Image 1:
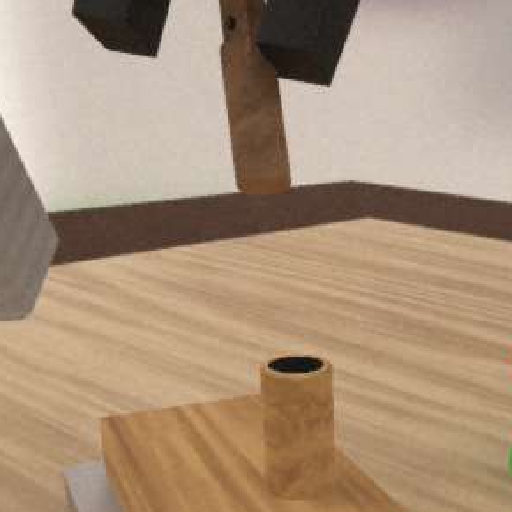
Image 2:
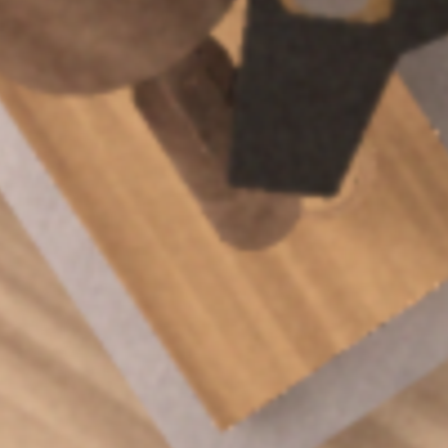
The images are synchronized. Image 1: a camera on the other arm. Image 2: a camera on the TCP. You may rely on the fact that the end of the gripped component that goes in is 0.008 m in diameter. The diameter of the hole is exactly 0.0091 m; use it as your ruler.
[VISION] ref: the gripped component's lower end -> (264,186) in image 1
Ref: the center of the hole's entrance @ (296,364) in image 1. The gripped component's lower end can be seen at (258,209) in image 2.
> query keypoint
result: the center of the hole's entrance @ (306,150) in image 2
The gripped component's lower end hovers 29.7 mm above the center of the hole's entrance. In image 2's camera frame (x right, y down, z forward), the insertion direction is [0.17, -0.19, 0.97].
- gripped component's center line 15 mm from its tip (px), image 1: (251,87)
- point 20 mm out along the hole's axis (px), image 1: (291,244)
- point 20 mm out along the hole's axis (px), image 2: (290,131)
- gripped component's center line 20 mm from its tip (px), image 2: (185,85)
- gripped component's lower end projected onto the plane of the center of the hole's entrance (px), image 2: (286,225)
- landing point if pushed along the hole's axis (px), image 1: (273,378)
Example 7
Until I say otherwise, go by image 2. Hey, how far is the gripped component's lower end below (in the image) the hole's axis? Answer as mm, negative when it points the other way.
7.2
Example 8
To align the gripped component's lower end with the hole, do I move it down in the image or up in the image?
up
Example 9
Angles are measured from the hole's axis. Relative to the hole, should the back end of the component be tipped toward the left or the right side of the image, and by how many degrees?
Toward the right side, 11.4 degrees
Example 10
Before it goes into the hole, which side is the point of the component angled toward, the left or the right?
It's angled toward the right.
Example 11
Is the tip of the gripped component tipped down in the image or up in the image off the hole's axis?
down
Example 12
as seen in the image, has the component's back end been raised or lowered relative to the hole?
it's been raised.
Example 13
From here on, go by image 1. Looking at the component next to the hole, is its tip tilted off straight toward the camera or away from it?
Its tip is tilted off toward the camera.
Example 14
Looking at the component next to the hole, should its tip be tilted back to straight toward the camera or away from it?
Its tip should be tilted back away from the camera.
